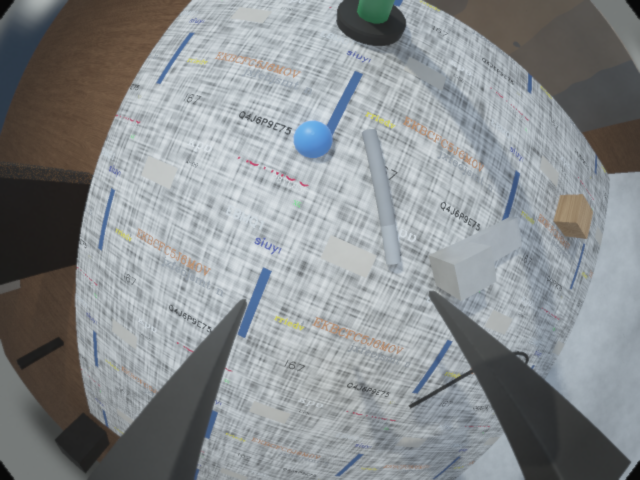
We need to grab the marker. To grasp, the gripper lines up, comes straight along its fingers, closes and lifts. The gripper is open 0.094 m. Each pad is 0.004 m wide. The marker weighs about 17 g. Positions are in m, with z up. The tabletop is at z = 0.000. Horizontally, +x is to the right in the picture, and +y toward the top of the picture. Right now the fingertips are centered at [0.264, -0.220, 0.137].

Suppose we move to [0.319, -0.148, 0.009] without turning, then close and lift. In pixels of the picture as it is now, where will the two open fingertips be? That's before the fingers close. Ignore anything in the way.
[336, 186] and [423, 187]

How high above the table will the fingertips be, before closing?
0.009 m

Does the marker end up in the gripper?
Yes
